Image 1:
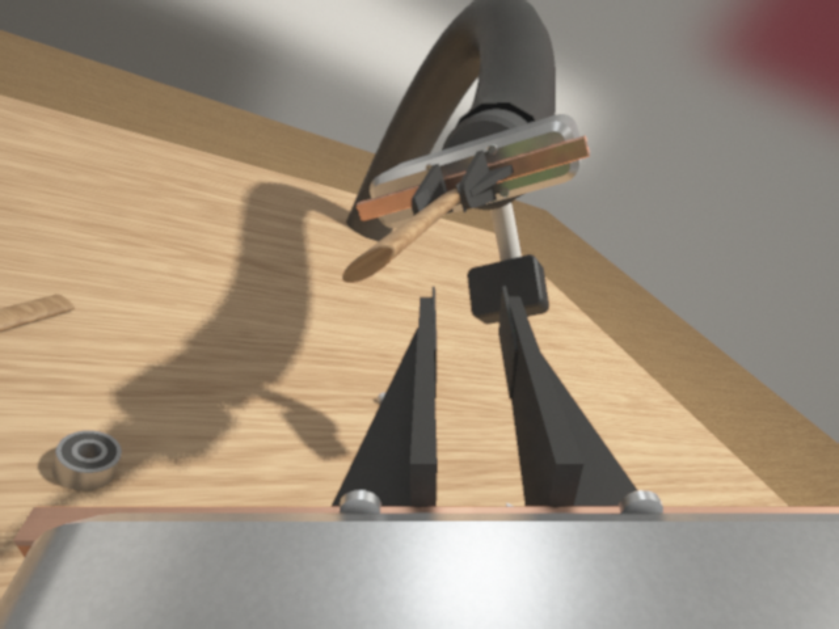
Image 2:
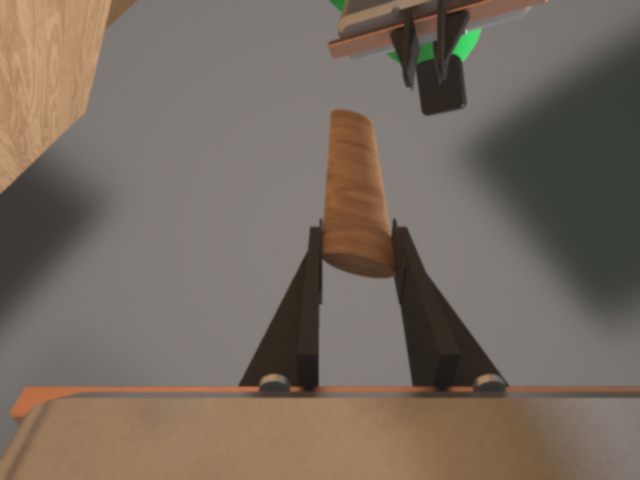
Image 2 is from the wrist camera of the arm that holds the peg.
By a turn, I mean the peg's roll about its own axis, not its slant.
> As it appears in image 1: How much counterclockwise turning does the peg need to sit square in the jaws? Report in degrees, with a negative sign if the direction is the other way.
-16
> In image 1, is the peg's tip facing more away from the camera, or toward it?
Toward
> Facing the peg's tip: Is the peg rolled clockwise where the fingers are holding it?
No
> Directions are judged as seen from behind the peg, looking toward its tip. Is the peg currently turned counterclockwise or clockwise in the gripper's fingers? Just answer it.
Clockwise
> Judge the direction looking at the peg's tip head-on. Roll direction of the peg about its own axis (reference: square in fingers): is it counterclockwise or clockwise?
Counterclockwise
